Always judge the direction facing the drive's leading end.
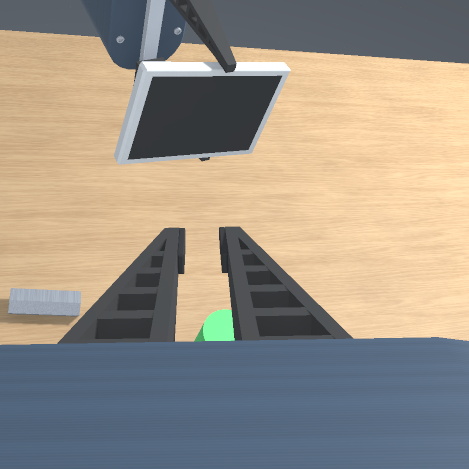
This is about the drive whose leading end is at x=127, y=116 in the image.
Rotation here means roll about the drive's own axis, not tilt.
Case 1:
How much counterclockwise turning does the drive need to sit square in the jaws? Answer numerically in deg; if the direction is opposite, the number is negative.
-5
